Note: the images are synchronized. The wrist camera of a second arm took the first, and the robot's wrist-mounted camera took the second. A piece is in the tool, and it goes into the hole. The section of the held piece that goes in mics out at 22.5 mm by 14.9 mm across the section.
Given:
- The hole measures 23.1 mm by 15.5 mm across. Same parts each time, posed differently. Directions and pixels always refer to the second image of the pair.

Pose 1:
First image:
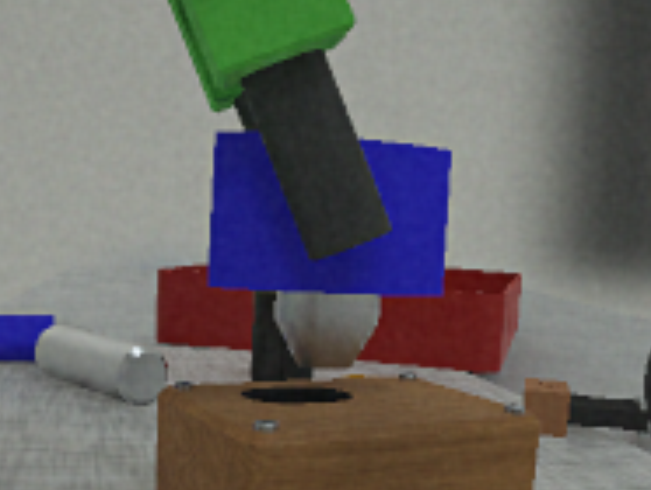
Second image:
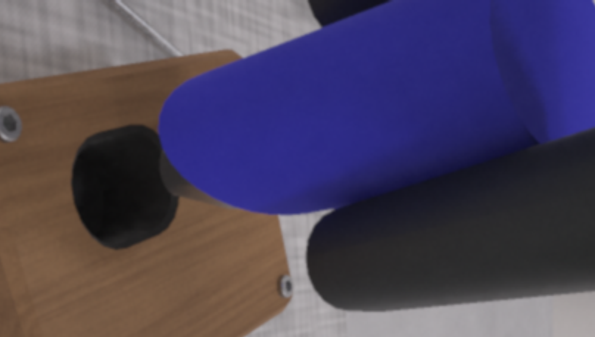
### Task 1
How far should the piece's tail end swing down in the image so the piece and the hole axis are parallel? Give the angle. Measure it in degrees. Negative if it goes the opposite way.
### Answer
0.0

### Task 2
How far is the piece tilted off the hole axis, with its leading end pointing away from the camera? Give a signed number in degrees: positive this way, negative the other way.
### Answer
0.0

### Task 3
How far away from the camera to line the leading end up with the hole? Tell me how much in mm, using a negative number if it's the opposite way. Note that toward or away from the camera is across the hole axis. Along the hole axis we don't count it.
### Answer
-6.1

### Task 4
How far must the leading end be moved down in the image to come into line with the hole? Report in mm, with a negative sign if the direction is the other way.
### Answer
0.2

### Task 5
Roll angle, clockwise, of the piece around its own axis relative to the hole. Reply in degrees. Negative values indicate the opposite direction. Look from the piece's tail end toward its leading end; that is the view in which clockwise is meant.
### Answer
12.6

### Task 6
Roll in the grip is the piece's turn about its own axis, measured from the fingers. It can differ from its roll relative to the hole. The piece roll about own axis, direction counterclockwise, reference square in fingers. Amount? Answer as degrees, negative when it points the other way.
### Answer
9.1
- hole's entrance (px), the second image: (129, 185)
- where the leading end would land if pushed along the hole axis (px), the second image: (153, 178)

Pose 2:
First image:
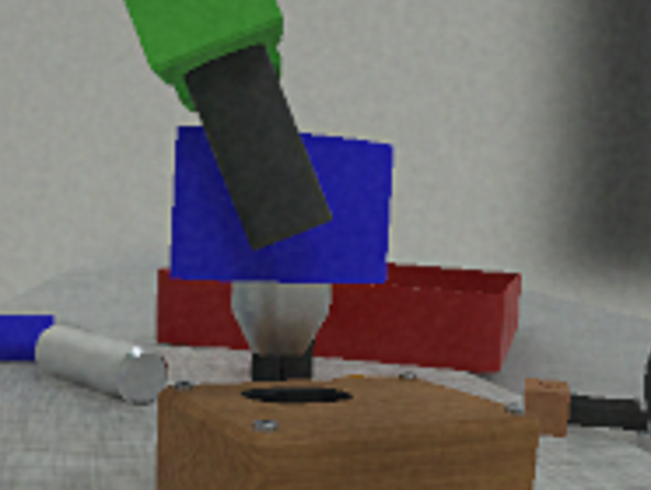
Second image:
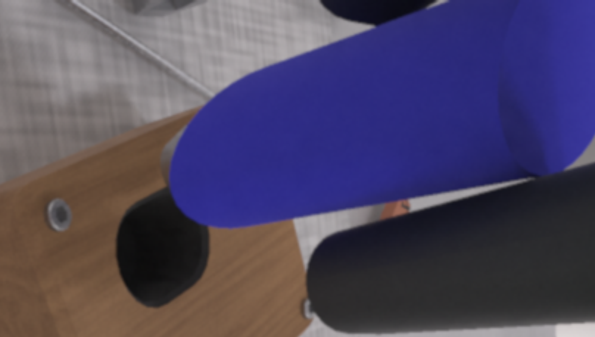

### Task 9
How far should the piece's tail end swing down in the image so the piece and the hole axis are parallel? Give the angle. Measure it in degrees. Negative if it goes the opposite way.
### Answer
0.0

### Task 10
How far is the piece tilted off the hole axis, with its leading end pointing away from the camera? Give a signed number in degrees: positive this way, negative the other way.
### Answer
0.0

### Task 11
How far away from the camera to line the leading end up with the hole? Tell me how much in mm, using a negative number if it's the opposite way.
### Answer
1.2

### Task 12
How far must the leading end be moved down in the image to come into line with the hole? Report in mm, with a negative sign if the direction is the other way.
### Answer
11.7

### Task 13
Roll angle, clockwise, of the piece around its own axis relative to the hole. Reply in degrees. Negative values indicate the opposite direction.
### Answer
1.8

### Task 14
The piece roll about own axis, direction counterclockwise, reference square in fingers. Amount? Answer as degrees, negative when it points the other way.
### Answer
25.2
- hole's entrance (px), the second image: (166, 245)
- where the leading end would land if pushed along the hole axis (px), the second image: (148, 174)
